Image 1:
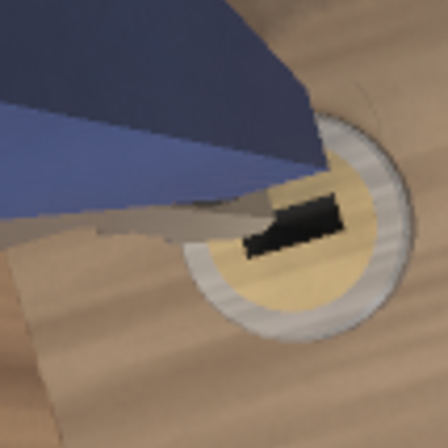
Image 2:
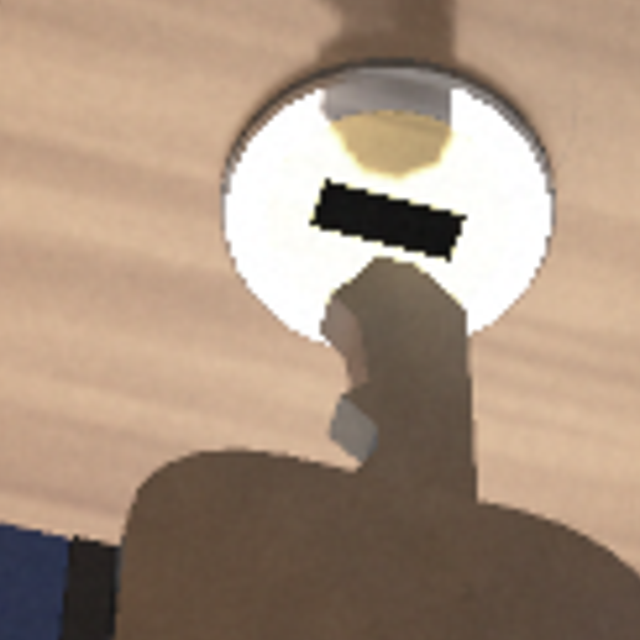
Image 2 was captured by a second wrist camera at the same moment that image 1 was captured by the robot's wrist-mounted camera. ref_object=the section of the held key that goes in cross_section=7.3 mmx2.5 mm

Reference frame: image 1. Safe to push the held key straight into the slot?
Yes. It's lined up and straight, so guide it straight in.
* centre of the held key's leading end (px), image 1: (246, 219)
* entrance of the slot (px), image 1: (291, 226)
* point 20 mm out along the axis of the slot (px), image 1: (131, 212)
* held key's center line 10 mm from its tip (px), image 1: (165, 211)
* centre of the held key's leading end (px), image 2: (389, 277)
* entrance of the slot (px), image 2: (387, 220)
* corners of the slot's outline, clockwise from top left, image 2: (324, 177), (467, 214), (450, 261), (308, 225)
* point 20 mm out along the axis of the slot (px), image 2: (391, 440)
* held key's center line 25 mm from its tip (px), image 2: (395, 580)
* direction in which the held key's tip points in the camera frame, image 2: [0.00, -0.58, 0.81]
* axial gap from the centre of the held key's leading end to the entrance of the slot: 6 mm
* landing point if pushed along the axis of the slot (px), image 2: (389, 216)
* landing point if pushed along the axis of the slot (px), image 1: (290, 223)
